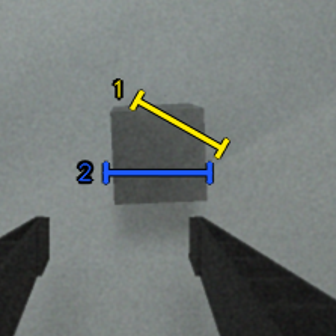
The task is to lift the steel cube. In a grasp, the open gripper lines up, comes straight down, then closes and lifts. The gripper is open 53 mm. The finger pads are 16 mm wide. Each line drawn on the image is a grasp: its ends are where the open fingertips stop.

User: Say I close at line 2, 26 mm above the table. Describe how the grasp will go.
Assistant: It's held firmly, and lifts cleanly.
